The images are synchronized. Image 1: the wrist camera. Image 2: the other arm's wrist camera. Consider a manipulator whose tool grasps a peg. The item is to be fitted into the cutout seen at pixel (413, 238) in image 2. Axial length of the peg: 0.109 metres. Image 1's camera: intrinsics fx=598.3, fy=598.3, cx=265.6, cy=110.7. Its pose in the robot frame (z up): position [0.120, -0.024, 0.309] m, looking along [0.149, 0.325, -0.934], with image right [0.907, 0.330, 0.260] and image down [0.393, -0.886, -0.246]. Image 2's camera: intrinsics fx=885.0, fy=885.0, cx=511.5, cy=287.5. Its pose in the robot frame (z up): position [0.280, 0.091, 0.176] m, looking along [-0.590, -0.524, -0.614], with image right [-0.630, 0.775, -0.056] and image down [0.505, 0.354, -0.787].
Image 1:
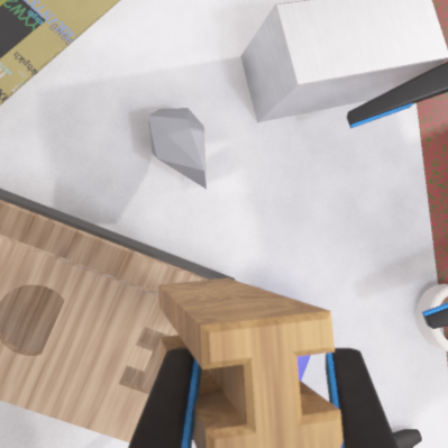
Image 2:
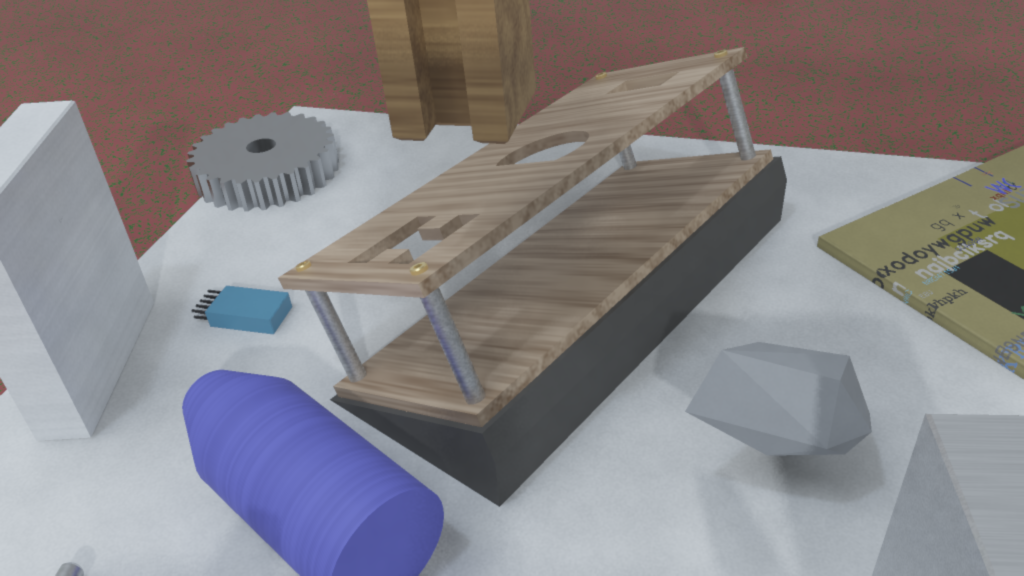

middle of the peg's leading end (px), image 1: [194, 317]
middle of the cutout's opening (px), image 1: [161, 365]
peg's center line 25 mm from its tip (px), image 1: [205, 327]
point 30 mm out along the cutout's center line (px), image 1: [156, 411]
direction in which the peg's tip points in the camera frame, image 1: [-0.24, 0.21, 0.95]
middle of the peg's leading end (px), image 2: [467, 118]
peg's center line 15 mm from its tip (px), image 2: [458, 50]
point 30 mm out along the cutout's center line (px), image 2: [365, 128]
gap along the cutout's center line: 28.2 mm
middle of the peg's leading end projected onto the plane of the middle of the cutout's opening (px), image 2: [513, 235]
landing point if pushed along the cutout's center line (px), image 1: [194, 285]
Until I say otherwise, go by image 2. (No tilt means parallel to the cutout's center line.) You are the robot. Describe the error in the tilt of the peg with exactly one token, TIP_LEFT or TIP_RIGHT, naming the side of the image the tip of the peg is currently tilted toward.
TIP_LEFT
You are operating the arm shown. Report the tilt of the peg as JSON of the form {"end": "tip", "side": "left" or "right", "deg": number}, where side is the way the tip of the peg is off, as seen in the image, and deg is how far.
{"end": "tip", "side": "left", "deg": 11.9}
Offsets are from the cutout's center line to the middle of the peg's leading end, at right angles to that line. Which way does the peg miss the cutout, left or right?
right
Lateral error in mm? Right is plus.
22.2 mm
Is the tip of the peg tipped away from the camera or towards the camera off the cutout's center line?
away
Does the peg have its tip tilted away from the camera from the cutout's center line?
yes
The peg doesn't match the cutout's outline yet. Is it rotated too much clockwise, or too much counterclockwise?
It's rotated too much counterclockwise.
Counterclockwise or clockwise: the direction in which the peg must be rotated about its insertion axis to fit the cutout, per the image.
clockwise
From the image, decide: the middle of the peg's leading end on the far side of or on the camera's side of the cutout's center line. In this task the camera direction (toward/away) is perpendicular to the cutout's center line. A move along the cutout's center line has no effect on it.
camera's side
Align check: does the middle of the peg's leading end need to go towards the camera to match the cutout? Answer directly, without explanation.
no
